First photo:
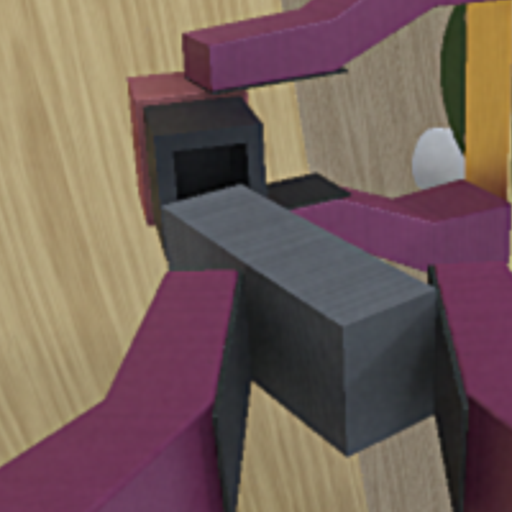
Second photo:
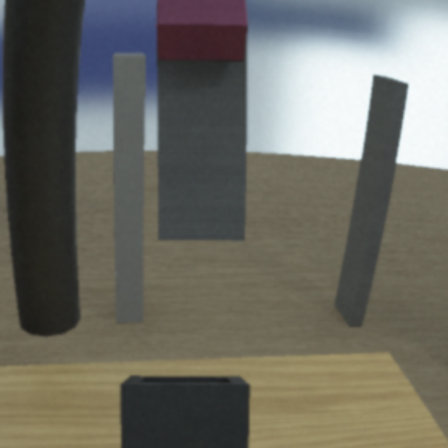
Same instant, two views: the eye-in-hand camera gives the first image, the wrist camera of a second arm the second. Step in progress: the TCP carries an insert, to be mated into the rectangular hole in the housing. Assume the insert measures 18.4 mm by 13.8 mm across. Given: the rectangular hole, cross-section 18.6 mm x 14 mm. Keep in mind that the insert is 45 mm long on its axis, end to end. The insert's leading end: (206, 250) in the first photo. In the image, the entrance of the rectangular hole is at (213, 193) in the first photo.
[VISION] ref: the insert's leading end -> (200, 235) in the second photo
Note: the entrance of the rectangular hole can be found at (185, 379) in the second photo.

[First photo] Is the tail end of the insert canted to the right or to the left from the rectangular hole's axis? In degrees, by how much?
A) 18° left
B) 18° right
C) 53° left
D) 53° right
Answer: B
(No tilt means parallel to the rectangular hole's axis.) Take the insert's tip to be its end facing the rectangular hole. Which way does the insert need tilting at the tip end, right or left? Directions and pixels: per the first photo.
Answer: Right
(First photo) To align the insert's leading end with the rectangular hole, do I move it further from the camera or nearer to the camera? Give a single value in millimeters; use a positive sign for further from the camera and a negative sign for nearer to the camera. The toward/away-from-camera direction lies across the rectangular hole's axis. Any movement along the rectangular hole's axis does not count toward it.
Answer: 5
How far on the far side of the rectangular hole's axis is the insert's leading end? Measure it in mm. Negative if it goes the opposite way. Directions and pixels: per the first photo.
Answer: -5
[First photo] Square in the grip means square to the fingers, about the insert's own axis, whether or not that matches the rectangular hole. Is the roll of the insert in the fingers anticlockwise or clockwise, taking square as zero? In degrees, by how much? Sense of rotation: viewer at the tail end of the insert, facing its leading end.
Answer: 0°
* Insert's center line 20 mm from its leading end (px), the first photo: (277, 298)
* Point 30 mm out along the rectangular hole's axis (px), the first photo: (246, 259)
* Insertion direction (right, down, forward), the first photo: [-0.30, -0.27, 0.91]
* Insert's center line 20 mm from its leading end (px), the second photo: (201, 146)
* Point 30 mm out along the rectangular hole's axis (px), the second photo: (185, 238)
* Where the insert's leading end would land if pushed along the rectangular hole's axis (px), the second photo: (200, 377)
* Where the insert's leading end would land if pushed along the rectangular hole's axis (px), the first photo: (178, 180)
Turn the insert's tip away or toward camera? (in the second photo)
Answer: toward
